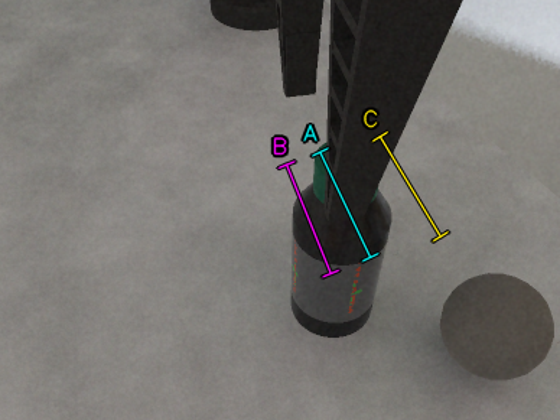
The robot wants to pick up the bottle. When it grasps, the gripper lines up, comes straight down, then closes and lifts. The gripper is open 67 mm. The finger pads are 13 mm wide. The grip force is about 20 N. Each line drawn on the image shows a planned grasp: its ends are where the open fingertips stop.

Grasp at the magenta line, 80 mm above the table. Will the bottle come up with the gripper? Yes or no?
No
